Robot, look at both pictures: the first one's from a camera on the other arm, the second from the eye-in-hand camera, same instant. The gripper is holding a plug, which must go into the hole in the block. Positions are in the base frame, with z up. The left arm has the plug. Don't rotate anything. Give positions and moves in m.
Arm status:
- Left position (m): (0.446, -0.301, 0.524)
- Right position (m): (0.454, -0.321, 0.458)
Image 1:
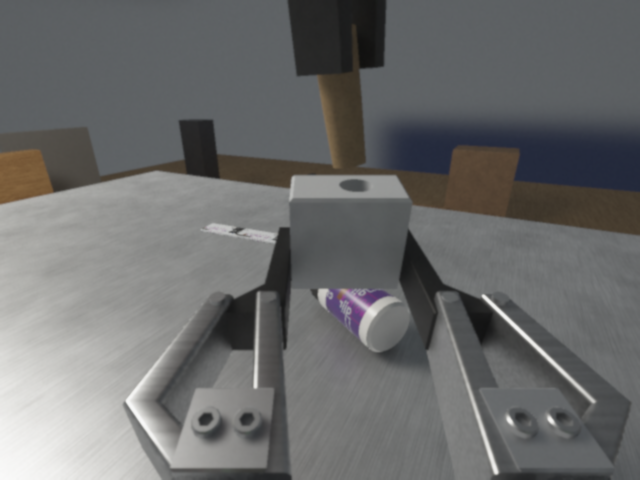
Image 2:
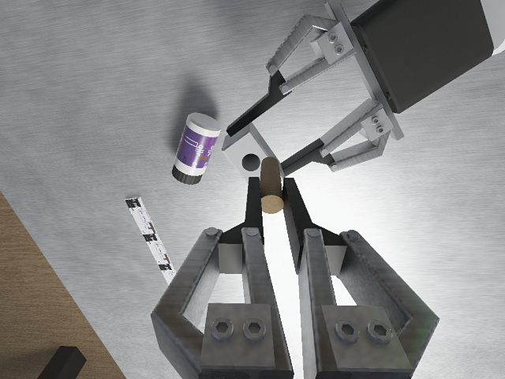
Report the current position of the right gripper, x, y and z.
(0.454, -0.321, 0.458)
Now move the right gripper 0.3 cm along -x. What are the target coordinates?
(0.451, -0.321, 0.458)
